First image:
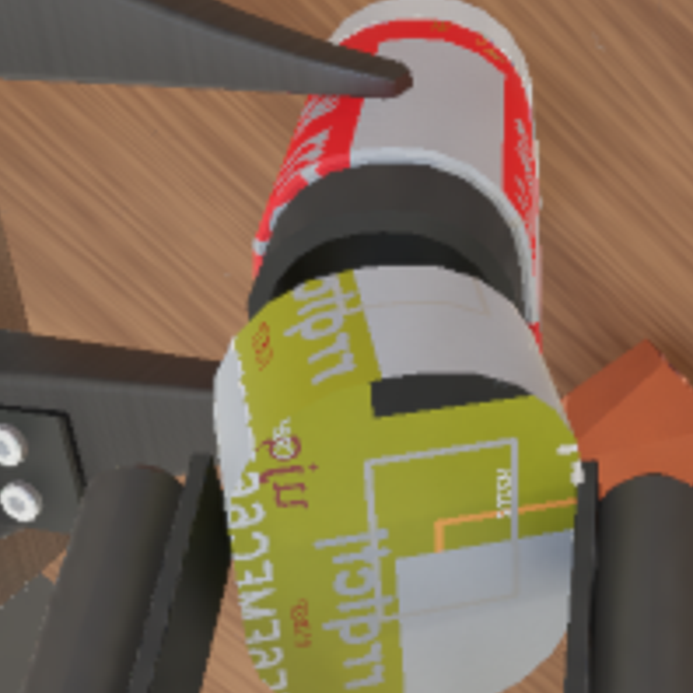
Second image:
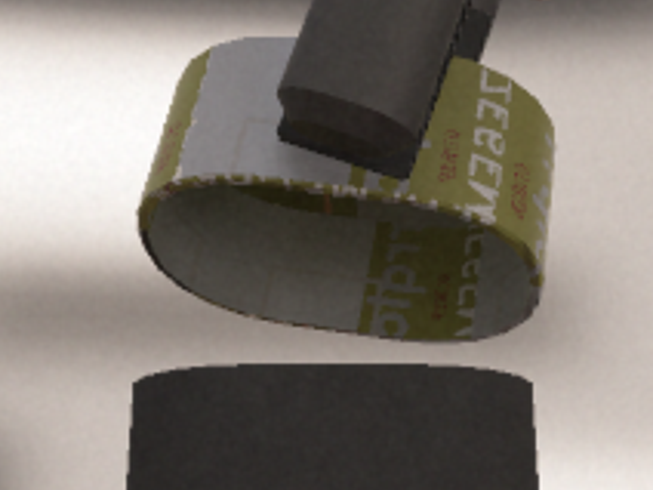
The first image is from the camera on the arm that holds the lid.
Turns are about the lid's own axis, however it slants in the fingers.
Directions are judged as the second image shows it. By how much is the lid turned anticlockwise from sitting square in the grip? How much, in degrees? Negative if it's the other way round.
2.1
